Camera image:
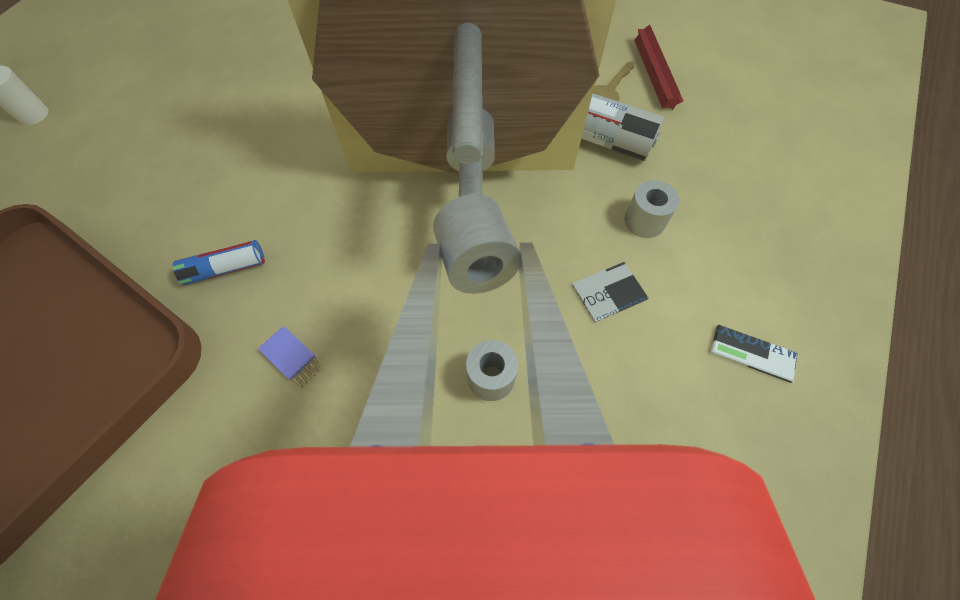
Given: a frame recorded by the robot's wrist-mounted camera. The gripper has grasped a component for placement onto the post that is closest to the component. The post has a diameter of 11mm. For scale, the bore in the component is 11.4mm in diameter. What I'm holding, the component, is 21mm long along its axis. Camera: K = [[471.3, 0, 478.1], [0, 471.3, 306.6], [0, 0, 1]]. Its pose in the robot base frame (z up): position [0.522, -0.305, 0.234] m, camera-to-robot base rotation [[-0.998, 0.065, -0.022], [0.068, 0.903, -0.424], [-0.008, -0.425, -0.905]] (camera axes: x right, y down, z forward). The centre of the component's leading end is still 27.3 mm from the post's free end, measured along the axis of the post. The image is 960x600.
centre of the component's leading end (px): (467, 221)
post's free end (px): (467, 154)
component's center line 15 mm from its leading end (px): (479, 254)
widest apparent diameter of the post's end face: 26 px
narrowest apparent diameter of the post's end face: 19 px
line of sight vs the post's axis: 47°
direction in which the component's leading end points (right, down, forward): [-0.27, -0.78, 0.56]
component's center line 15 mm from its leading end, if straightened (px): (467, 261)
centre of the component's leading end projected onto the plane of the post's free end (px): (467, 157)

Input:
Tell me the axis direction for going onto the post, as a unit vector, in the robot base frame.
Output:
[-0.06, -1.00, 0.00]

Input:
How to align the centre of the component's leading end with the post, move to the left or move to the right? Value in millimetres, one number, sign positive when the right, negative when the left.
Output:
0.0

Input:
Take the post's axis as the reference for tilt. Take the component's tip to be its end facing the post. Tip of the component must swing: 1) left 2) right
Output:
2

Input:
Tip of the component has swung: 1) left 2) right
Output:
1

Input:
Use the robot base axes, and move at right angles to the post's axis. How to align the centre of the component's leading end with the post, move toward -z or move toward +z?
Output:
+z

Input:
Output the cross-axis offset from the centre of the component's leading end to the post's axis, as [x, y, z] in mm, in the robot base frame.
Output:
[0.0, 0.0, 1.4]

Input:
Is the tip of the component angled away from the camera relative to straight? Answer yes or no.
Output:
yes

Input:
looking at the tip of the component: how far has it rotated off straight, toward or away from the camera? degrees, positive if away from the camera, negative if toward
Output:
+11°

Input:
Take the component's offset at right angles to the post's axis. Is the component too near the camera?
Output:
No

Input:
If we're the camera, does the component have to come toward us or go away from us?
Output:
toward us
